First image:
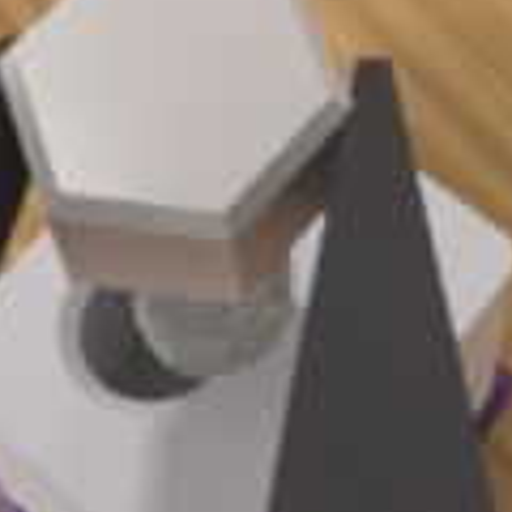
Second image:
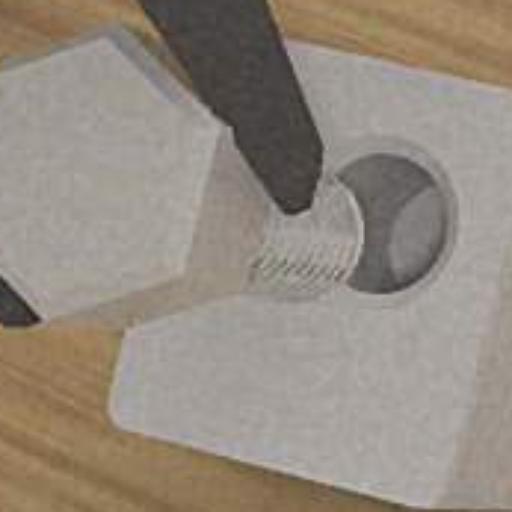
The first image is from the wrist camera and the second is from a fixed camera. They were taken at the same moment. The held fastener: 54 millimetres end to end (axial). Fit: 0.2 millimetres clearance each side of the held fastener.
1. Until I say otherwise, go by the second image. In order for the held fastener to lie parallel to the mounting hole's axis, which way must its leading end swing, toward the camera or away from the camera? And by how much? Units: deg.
0.0°

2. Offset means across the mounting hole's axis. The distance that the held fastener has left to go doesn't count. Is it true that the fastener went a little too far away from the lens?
Yes

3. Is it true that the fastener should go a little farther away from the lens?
No

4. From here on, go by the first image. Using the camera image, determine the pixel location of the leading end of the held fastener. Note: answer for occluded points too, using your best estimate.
x=217, y=306

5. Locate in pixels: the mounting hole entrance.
x=156, y=319

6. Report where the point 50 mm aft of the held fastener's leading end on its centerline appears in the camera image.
x=177, y=96

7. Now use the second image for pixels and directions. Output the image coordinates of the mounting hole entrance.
x=374, y=221

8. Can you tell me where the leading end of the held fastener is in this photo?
x=301, y=236

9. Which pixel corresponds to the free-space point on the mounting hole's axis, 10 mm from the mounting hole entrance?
x=341, y=210

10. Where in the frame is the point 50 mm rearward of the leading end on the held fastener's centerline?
x=91, y=174

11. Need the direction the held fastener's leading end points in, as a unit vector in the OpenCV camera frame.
[0.22, 0.05, 0.97]

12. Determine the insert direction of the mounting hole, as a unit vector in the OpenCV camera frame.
[0.22, 0.05, 0.97]

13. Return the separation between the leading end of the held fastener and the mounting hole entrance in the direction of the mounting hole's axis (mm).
5.7 mm

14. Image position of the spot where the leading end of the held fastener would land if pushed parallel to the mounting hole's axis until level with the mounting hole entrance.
x=320, y=242

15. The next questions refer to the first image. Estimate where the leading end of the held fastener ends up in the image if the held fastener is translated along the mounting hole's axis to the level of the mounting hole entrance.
x=221, y=324

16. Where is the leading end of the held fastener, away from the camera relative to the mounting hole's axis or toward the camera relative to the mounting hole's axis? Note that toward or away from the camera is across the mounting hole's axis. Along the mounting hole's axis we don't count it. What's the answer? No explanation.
Toward
